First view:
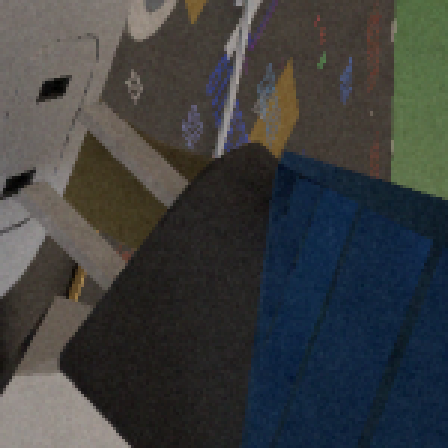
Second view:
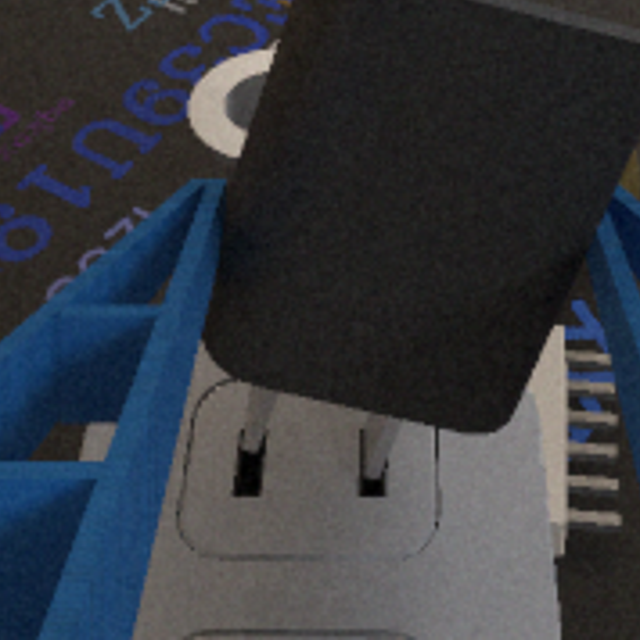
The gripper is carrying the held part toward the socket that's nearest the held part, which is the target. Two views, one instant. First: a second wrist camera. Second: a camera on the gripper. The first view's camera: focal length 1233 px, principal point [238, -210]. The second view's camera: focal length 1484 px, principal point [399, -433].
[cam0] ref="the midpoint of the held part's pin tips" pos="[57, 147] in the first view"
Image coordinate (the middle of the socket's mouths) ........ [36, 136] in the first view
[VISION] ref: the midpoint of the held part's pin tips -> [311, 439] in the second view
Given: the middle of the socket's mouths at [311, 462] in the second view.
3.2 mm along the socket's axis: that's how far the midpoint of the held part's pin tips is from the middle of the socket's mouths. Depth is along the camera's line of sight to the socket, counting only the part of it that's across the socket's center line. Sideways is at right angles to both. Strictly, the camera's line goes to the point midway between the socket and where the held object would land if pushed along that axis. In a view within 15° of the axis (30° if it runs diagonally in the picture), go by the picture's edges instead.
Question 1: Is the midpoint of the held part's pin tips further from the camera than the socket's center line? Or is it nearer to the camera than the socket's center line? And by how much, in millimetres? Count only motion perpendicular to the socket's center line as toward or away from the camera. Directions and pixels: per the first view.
0 mm
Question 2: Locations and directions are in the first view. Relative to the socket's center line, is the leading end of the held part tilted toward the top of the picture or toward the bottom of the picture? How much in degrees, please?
16.2° up
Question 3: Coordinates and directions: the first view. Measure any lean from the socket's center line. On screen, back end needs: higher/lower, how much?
Higher, 16.2°
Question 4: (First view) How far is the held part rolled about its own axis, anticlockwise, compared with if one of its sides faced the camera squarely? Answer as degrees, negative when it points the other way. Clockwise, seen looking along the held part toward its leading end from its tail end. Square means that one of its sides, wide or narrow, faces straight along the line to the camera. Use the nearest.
24.3
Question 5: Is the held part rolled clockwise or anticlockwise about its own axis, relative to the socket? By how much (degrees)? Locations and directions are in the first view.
0.3° anticlockwise
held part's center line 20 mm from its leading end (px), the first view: [174, 262]
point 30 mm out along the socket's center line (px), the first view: [249, 245]
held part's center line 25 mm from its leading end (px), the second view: [382, 259]
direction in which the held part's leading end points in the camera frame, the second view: [-0.29, 0.90, 0.33]
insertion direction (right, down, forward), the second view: [0.00, 0.94, 0.34]
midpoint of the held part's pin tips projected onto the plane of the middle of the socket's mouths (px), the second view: [311, 462]
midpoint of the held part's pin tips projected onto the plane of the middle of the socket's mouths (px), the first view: [36, 136]
